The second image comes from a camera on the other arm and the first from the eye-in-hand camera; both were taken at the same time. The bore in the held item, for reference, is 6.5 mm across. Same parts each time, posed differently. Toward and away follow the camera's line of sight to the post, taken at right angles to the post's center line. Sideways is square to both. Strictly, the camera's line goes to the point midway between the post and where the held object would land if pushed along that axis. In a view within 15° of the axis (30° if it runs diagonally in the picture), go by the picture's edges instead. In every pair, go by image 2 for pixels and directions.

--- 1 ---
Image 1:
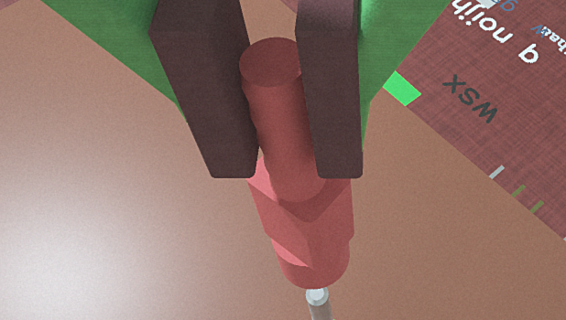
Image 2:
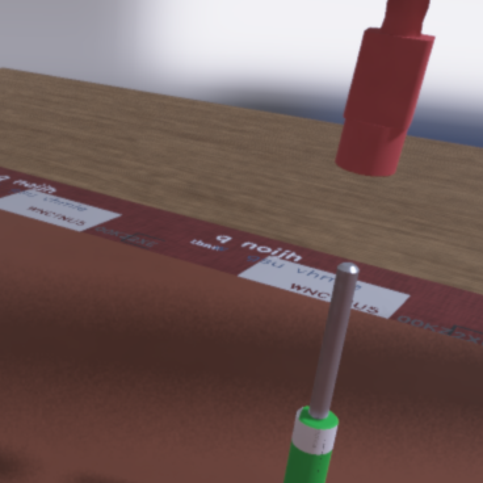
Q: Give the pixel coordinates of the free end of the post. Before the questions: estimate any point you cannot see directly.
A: (348, 264)
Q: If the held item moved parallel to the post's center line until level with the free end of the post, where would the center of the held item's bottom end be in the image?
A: (344, 265)
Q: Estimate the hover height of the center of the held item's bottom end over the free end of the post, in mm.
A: 27.7 mm

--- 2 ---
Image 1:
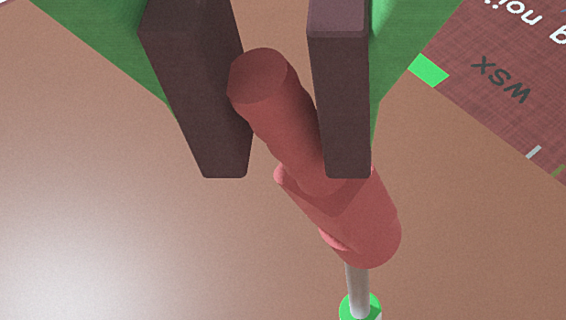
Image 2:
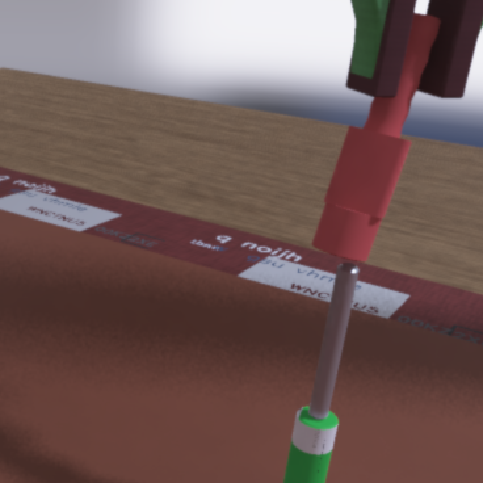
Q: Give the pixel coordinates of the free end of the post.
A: (348, 264)
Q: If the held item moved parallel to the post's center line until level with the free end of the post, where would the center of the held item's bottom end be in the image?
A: (336, 263)
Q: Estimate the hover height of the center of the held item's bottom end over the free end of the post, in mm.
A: 3.1 mm

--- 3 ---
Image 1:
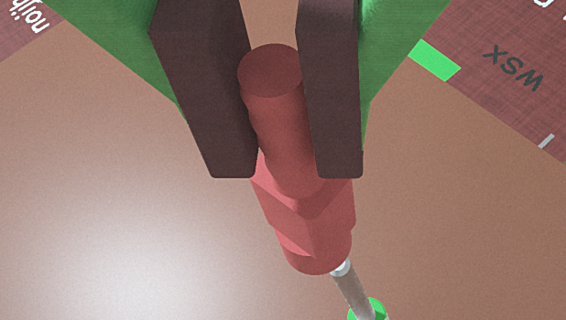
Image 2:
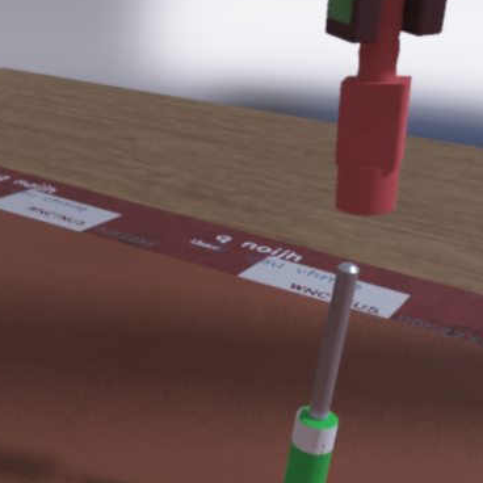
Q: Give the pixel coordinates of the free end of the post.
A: (348, 264)
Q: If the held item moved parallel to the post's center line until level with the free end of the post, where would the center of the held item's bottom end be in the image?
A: (352, 263)
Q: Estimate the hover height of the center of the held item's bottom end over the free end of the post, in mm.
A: 16.7 mm
